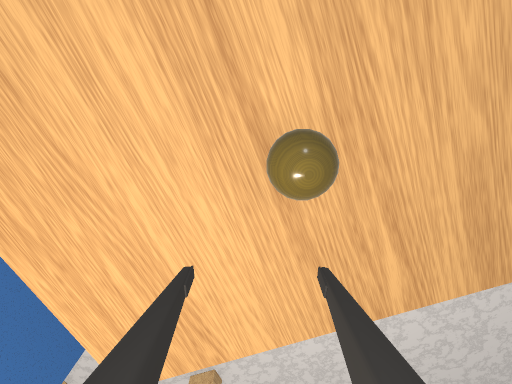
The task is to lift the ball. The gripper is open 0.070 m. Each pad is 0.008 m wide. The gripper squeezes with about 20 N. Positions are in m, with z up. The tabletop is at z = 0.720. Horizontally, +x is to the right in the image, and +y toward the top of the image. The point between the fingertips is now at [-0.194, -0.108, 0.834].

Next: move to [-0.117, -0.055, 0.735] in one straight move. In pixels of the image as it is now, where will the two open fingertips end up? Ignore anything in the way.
[305, 146] and [385, 147]

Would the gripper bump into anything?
Yes

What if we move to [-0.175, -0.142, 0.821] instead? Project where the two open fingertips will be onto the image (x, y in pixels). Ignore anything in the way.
[232, 300] and [337, 300]

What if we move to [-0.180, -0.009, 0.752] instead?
[227, 88] and [322, 89]

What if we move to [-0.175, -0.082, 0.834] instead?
[226, 231] and [358, 232]

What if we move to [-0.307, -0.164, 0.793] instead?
[73, 294] and [160, 295]

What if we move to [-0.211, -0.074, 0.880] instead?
[103, 278] and [310, 279]

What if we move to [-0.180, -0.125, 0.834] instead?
[220, 294] and [338, 295]

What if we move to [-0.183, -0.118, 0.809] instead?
[221, 259] and [324, 260]

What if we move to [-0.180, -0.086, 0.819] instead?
[220, 223] and [338, 224]
